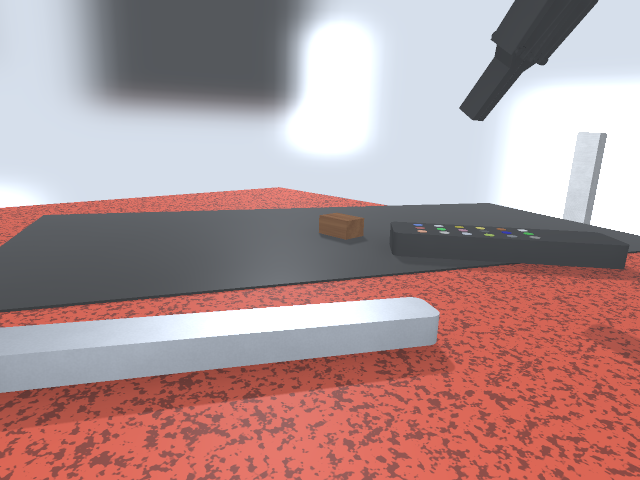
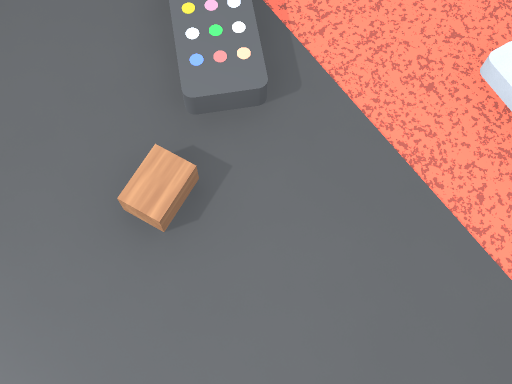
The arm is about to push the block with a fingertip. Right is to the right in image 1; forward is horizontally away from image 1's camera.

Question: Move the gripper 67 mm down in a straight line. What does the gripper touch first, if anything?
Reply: Nothing
